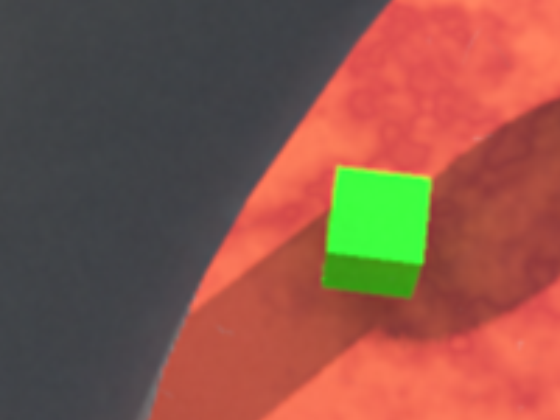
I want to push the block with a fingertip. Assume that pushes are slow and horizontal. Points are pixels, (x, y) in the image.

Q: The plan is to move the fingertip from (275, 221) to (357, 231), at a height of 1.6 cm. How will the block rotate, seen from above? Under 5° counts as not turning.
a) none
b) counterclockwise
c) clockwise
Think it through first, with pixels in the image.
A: In the image, it goes mostly right.
The center of mass is at (374, 233).
The push's line passes through the center of mass.
Pushing right, through the center of mass, slides it with almost no turn.
Answer: a
